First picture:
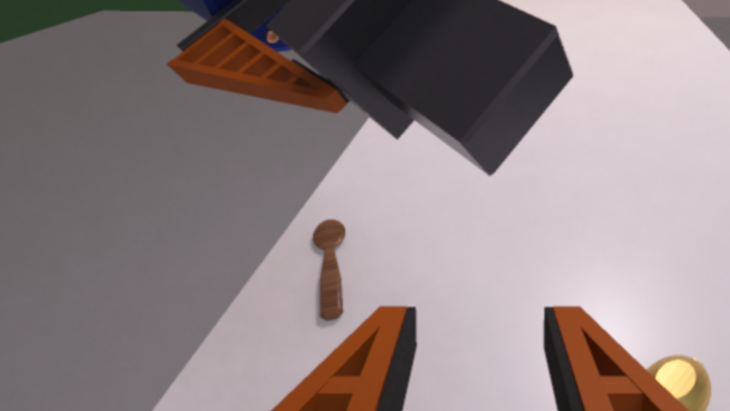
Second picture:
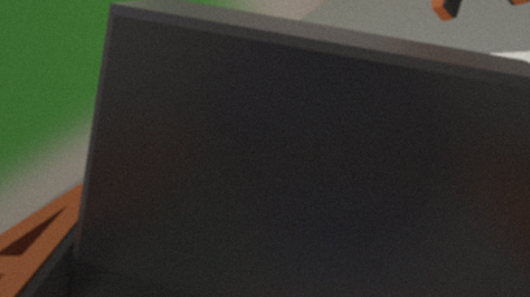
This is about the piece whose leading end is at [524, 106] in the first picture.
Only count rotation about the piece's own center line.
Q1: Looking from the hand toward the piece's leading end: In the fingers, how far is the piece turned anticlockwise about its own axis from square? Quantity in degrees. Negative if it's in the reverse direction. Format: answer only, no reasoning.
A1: -10
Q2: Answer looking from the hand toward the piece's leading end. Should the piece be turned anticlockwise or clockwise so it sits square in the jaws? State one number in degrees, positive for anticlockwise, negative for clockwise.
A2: 10
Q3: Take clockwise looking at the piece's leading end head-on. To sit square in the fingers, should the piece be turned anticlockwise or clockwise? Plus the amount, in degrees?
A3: Clockwise, 10 degrees
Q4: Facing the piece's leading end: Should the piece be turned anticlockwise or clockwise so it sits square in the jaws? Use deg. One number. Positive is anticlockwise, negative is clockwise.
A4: -10
